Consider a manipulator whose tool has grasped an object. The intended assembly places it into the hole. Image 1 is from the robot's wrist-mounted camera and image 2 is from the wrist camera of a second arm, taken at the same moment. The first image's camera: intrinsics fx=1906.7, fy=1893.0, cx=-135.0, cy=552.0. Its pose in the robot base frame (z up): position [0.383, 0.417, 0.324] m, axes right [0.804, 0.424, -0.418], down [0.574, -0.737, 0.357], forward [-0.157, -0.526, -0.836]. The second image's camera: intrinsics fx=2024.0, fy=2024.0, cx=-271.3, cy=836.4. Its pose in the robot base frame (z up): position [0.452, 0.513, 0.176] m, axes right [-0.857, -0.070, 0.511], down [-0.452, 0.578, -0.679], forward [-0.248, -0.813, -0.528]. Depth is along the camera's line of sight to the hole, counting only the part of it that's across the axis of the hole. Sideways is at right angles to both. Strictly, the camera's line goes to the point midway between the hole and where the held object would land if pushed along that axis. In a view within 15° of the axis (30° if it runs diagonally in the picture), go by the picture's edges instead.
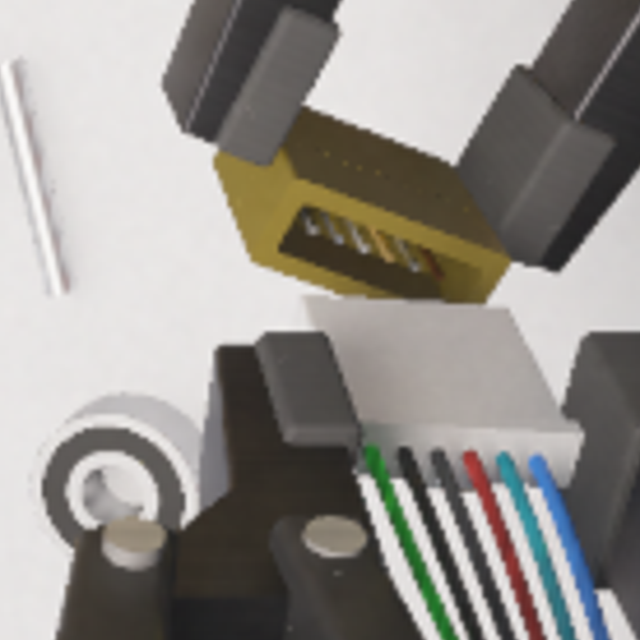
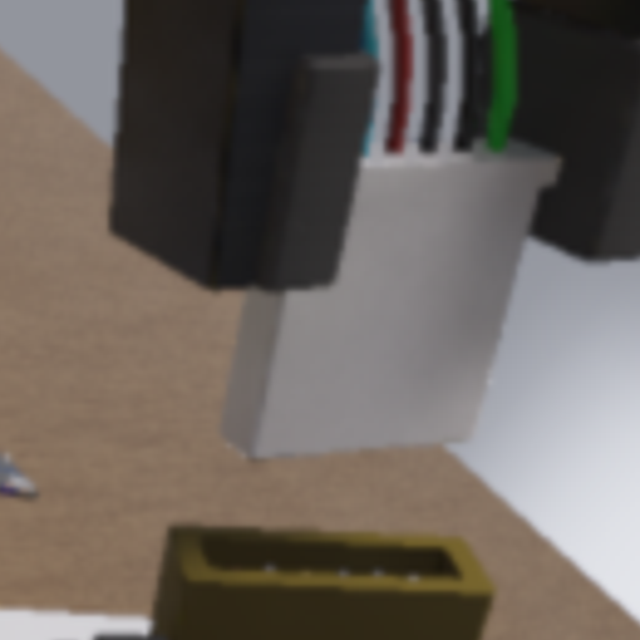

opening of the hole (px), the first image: (380, 260)
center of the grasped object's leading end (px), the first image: (397, 322)
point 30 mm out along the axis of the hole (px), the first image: (458, 414)
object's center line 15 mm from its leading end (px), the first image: (433, 406)
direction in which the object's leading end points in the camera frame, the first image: [0.00, -0.62, 0.79]
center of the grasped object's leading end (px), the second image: (346, 439)
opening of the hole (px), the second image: (328, 558)
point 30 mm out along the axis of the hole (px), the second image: (414, 200)
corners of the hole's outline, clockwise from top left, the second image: (195, 536), (446, 546), (465, 580), (208, 569)
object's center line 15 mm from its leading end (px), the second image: (387, 256)
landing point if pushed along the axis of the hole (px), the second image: (320, 547)
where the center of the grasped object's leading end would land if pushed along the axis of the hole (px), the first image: (374, 276)
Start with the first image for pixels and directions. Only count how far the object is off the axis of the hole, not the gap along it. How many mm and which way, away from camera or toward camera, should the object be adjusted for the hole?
1.3 mm toward the camera.
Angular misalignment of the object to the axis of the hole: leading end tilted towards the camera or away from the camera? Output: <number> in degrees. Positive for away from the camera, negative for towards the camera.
-1
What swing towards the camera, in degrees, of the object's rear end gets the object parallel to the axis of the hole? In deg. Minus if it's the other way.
1
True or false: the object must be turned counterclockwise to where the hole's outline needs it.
False
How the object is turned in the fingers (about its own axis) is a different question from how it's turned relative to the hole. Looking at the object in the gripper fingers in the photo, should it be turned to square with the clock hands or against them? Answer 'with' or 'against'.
against
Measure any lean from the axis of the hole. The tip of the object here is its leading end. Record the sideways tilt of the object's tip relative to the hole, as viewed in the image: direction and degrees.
Right, 2°
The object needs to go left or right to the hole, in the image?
Right
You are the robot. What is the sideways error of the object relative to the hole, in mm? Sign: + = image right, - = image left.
-1.2 mm
